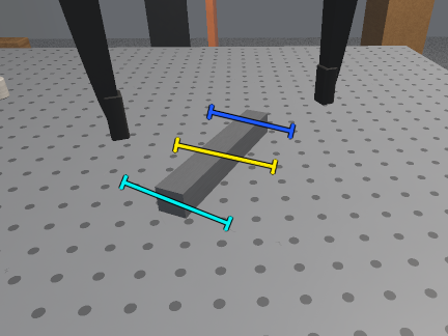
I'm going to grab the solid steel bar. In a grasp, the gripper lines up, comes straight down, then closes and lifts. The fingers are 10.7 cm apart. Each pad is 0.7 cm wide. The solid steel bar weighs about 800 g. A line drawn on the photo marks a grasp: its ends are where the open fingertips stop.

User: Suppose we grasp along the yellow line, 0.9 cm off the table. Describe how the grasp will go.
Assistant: It's held firmly, and lifts cleanly.
